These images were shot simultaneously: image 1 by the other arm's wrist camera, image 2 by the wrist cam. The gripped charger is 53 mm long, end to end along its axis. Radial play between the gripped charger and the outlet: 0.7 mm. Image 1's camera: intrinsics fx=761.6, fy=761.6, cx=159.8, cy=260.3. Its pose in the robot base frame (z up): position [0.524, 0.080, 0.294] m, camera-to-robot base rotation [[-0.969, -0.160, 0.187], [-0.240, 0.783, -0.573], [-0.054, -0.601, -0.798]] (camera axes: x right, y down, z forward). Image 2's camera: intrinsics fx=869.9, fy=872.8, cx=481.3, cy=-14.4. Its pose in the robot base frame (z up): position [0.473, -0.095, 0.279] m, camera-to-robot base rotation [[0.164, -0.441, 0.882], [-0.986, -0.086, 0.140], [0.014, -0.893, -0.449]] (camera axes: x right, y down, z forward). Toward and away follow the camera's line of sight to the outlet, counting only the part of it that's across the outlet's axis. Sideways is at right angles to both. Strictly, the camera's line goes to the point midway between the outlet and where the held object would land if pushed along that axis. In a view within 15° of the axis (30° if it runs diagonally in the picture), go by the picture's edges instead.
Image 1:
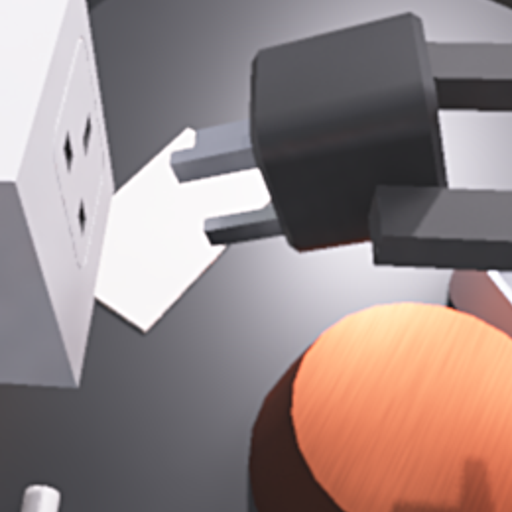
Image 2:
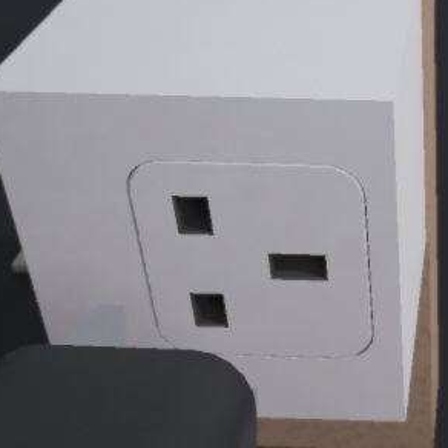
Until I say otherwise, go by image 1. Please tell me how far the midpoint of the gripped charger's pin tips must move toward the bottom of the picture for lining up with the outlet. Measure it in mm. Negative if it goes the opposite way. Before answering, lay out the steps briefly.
Tip at [193, 171], outlet at [82, 157]
Gap along the axis ≈ 26.7 mm
Pushed straight in, it lands at [78, 167]
Its miss has a component of 10.6 px toward the bottom of the picture
Scale that way ≈ 4.29 px/mm
Offset = 10.6 / 4.29 = 2.5 mm
=> -2.5
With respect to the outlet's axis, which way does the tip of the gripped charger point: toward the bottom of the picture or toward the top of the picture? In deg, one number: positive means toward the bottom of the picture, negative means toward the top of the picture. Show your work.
Tip at [193, 171]
50 mm back along its center line: [421, 125]
If it were straight, that would be at [417, 179]
The difference has a component of 52.7 px toward the top of the picture
At about 4.71 px/mm, that's 52.7 / 4.71 = 11.2 mm
Its back end leans asin(11.2 / 50) = 13° that way, so its tip points toward the bottom of the picture
=> 13
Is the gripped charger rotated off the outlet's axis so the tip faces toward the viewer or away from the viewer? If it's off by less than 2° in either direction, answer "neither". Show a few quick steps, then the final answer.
If it were straight, the gripped charger would be seen about 86° from end-on
It's seen about 74° from end-on
Its back end leans 86 - 74 = 12° toward the viewer, so its tip points away from the viewer
=> away
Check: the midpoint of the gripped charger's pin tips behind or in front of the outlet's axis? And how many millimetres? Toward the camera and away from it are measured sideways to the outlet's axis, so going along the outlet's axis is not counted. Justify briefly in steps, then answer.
Image 1: tip at [193, 171], outlet at [82, 157]
Image 2: tip at [180, 395], outlet at [255, 266]
Let g be the gap along the axis, d the offset away from image 1's camera, and s the offset downward in image 1
s ≈ 2.5 mm
In image 1 it looks 25.4 mm out along the axis: 0.98 g + 0.21 d = 25.4
In image 2 it looks -4.2 mm across the axis (right is positive): 0.9 d - 0.44 s = -4.2
Solving: g = 26.7 mm, d = -3.4 mm
=> in front, 3.4 mm
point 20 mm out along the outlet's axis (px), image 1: [166, 159]
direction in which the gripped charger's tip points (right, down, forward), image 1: [-0.93, 0.15, 0.34]
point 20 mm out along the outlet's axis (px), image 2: [222, 361]
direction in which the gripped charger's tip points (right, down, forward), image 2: [0.01, -0.15, 0.99]
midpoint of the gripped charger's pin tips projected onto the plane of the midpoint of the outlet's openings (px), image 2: [230, 261]
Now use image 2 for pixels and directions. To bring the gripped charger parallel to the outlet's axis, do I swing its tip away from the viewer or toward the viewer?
toward
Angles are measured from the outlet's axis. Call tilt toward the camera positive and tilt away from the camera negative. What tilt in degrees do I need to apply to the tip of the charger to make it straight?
+17°
